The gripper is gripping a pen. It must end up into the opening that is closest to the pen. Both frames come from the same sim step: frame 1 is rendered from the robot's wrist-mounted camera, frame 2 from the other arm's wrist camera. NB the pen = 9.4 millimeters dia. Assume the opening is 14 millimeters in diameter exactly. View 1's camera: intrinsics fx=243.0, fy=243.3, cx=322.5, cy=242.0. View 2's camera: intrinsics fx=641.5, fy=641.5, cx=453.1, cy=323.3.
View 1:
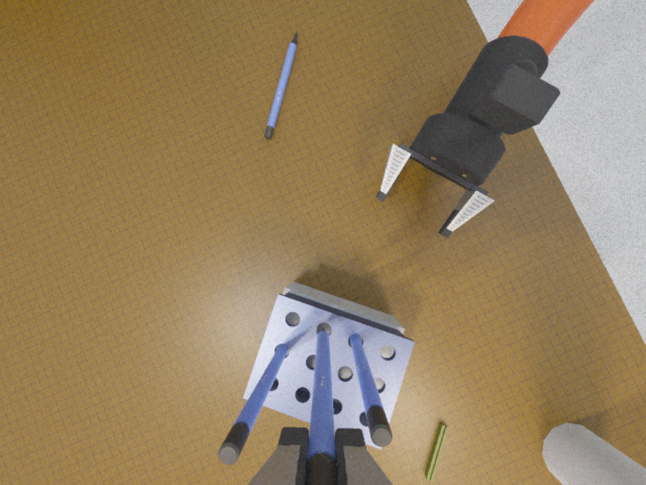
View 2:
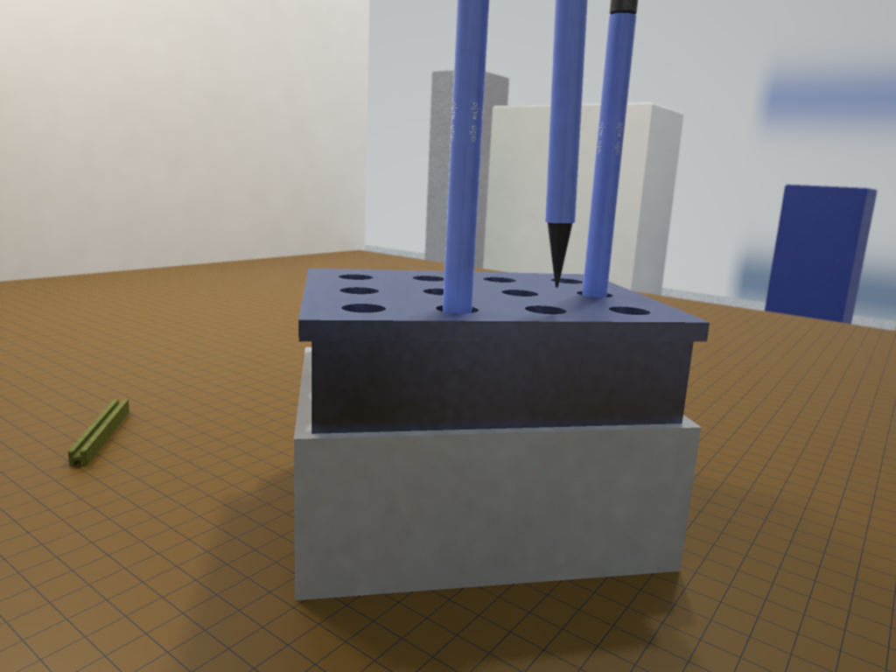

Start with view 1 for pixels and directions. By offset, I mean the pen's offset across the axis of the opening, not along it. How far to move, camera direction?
4.4 mm away from the camera.
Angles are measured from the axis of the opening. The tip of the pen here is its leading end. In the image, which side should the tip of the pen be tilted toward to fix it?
Right
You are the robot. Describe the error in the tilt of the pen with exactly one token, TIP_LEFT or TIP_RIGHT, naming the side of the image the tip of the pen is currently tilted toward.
TIP_LEFT
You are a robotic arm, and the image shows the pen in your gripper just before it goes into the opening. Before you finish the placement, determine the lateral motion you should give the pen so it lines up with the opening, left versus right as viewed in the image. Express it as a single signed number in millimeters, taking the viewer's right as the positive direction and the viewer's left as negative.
+0.8 mm
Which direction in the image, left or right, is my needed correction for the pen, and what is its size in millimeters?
Right, 0.8 mm
